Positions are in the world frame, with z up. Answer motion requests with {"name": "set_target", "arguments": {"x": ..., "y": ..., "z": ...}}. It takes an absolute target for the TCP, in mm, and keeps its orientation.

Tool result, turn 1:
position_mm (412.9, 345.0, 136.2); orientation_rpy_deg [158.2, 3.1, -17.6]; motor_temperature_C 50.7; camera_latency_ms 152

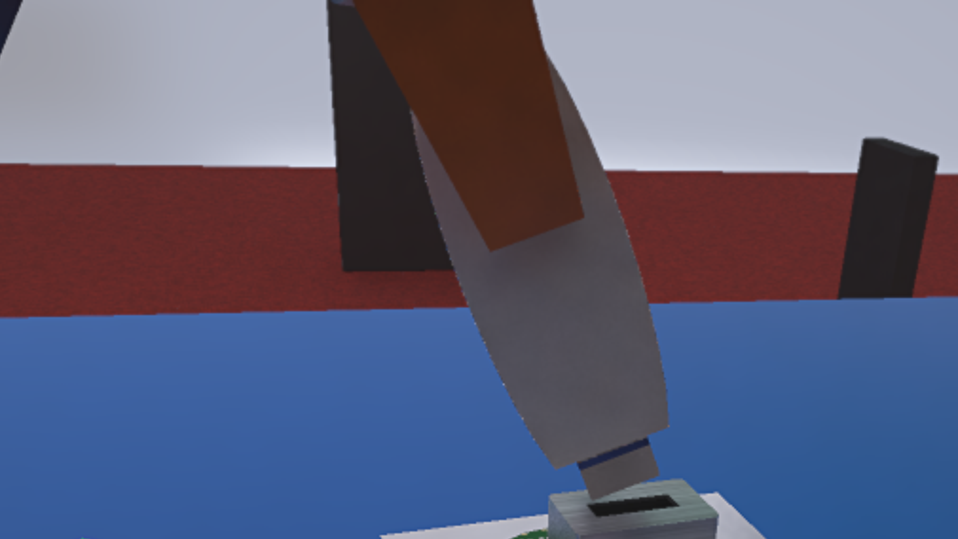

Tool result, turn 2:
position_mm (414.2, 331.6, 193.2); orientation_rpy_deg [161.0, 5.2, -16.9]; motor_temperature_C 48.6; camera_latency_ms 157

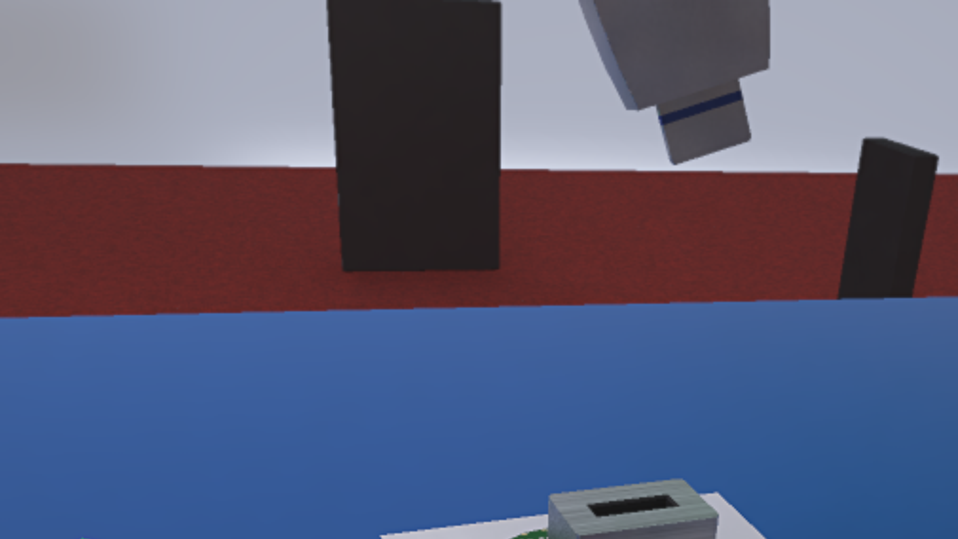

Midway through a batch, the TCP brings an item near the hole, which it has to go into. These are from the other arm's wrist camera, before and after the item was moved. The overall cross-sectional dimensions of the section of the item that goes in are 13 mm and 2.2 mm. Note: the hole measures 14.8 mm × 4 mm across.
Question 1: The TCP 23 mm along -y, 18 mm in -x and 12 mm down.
{"name": "set_target", "arguments": {"x": 396.2, "y": 308.6, "z": 181.2}}

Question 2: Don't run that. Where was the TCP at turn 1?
(412.9, 345.0, 136.2)

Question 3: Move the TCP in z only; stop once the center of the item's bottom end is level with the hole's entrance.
{"name": "set_target", "arguments": {"x": 414.2, "y": 331.6, "z": 134.0}}
